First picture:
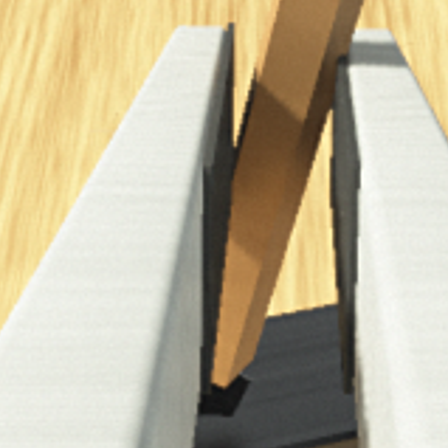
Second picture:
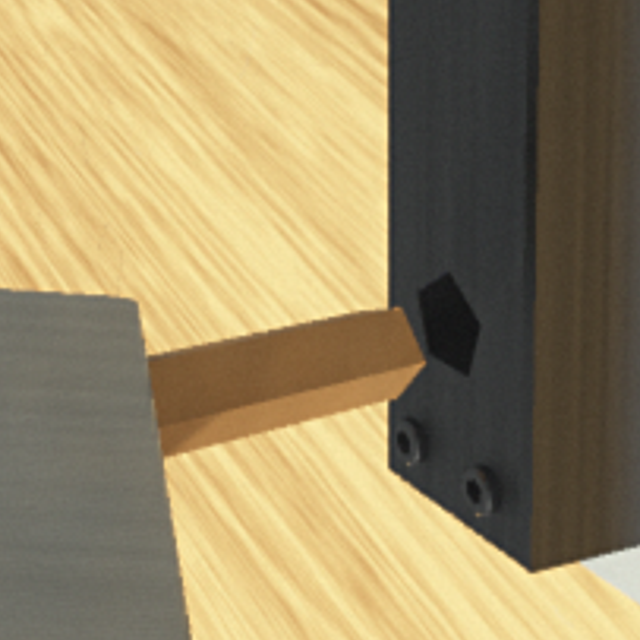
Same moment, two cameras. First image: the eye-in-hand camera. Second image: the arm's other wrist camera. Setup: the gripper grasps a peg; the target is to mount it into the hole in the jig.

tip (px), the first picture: (215, 355)
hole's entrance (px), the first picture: (209, 388)
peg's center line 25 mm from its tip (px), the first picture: (252, 225)
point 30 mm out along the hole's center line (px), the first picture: (206, 188)
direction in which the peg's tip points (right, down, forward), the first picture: [-0.22, 0.70, 0.68]
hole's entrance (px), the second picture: (447, 323)
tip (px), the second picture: (389, 348)
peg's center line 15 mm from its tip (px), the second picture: (266, 377)
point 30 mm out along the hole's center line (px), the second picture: (148, 381)
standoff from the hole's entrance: 8.1 mm
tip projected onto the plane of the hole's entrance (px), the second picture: (467, 333)
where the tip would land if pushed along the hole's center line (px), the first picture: (216, 406)
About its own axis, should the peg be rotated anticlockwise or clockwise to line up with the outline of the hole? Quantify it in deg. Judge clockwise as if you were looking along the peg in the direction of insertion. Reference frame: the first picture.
16.0° anticlockwise
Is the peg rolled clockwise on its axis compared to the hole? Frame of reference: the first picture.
yes
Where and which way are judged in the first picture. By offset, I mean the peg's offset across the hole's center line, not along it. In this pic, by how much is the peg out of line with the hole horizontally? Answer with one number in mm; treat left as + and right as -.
-0.8 mm
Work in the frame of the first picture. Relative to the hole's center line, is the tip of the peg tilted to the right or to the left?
left
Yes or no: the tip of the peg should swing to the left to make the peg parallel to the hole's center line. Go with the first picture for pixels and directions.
no
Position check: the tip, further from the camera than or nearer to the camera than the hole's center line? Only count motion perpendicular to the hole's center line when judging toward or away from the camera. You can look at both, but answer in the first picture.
nearer
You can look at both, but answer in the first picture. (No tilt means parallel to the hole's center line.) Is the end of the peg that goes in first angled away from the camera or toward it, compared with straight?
away
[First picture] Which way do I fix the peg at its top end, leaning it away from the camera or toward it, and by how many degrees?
Away from the camera, 13.5°
